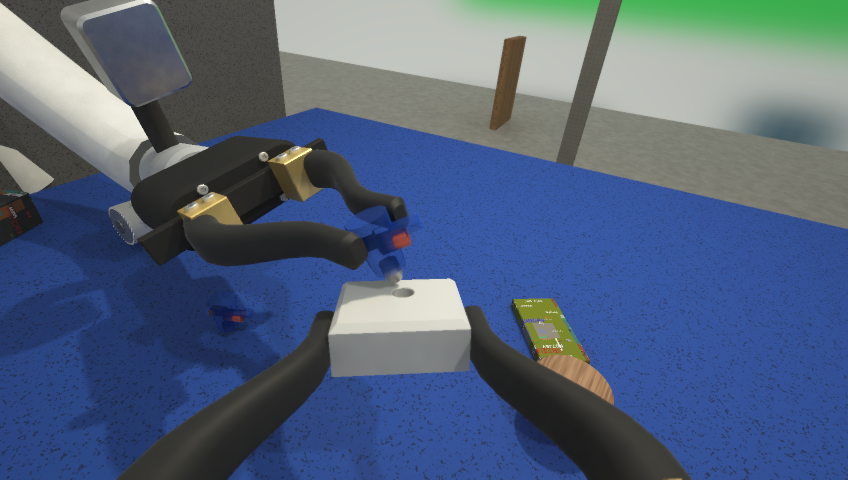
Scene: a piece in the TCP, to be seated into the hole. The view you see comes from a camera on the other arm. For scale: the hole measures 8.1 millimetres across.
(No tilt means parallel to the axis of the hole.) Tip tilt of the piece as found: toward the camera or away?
As found, the tip is tilted 6° away from the camera.
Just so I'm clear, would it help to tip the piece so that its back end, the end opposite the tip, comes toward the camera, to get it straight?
No
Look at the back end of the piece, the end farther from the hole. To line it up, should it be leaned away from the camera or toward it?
Away
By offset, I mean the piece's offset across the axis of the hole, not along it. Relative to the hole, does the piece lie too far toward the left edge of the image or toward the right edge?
It lies too far toward the left edge.
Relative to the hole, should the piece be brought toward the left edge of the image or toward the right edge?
It should be brought toward the right edge.
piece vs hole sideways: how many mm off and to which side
2 mm, left
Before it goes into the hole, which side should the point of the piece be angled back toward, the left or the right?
It should be angled back toward the left.
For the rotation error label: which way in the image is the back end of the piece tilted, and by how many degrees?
Left, 22°
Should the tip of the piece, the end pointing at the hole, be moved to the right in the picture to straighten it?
No
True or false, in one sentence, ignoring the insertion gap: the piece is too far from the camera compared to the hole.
True, it is too far from the camera.
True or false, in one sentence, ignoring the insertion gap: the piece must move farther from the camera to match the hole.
False, it must not move farther from the camera.
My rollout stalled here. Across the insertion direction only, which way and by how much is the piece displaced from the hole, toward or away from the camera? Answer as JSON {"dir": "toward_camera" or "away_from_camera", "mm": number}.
{"dir": "away_from_camera", "mm": 6}
